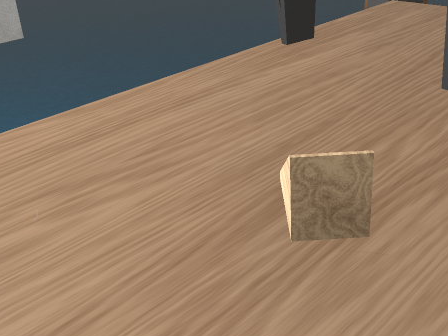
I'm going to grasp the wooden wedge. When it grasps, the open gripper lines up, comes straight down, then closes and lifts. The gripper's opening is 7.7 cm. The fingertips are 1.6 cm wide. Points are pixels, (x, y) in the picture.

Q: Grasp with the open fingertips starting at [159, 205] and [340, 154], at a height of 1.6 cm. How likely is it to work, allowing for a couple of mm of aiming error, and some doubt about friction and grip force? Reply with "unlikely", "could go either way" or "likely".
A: unlikely
